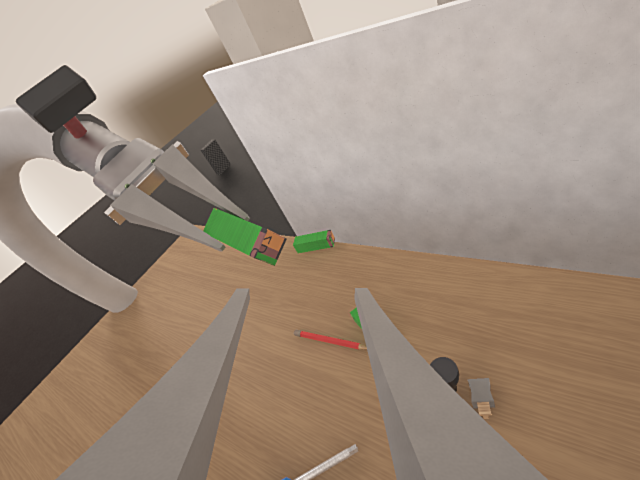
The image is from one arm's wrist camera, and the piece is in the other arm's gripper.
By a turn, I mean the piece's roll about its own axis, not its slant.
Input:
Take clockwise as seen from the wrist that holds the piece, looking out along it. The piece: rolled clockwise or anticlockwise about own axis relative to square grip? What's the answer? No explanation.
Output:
Clockwise

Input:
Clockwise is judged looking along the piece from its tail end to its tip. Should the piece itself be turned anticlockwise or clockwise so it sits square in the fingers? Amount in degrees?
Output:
19 deg anticlockwise

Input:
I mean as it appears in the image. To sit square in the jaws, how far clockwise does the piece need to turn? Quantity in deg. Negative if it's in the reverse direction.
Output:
19

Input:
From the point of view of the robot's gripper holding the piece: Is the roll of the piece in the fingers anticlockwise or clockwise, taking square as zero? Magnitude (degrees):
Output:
19 deg clockwise
